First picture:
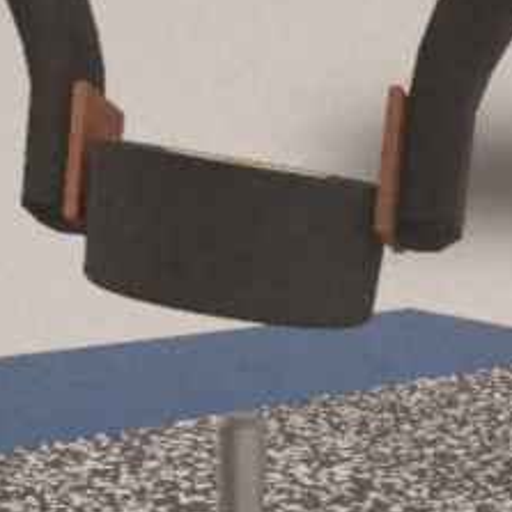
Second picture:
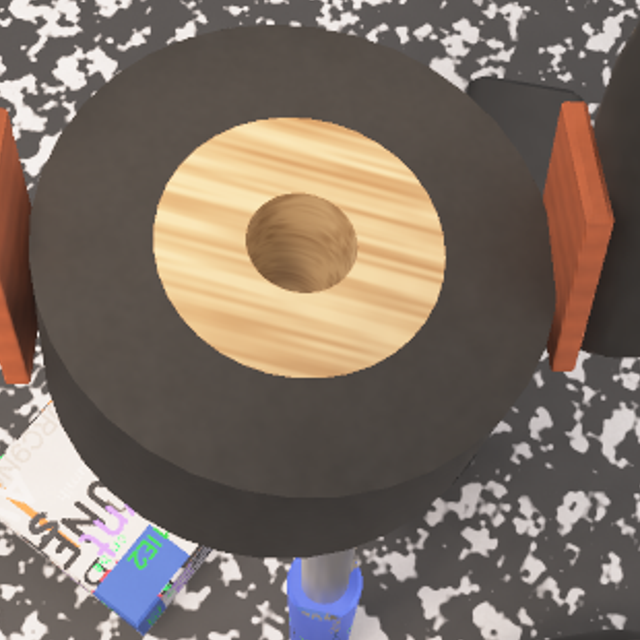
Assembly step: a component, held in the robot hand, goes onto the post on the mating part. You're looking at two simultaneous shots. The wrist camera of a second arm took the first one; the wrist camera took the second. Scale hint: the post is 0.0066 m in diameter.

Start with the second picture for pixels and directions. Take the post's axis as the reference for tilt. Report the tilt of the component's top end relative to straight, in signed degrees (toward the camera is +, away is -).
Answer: -3.9°
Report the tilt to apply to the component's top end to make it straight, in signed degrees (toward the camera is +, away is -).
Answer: +3.9°
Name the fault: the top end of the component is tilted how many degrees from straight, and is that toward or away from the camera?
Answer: 3.9 degrees away from the camera
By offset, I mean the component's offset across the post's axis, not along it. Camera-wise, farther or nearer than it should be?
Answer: Farther
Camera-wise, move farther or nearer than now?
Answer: Nearer
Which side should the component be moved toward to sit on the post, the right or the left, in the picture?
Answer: right
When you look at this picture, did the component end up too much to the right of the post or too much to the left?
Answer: left
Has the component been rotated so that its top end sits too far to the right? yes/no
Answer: yes
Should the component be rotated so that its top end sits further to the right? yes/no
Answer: no
